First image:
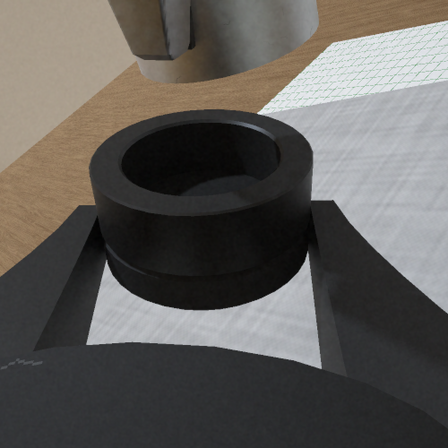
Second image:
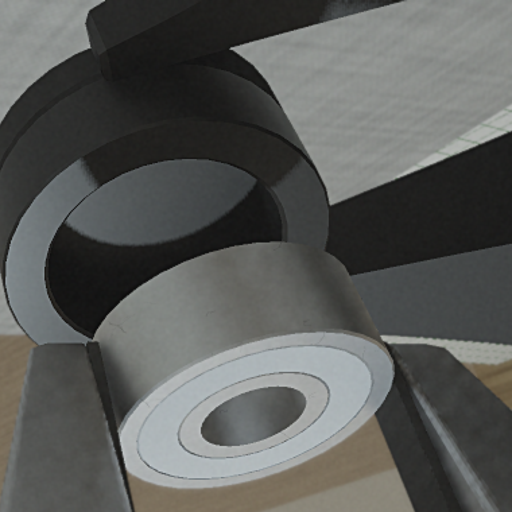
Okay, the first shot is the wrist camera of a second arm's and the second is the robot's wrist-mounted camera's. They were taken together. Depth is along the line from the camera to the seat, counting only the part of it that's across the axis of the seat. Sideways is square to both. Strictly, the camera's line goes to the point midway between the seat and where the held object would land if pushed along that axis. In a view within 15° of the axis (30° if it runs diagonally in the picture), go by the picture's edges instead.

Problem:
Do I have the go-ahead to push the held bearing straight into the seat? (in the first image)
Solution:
Not yet. Swing the held bearing's back end 12 degrees to the right, pivoting on its leading end. Shift the held bearing 6.1 mm to the left and 2.7 mm away from the viewer. Then slide it straight in.
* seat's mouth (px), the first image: [200, 153]
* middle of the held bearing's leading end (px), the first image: [226, 41]
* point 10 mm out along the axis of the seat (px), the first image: [197, 106]
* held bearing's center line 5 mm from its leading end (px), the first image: [219, 12]
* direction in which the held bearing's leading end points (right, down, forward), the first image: [0.25, 0.75, 0.61]
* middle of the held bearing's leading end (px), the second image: [218, 332]
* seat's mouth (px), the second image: [164, 259]
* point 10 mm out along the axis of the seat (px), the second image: [181, 305]
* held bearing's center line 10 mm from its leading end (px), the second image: [245, 398]
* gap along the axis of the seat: 22.9 mm
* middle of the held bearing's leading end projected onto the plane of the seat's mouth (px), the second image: [174, 221]
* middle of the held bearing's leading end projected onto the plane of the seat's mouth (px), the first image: [231, 157]
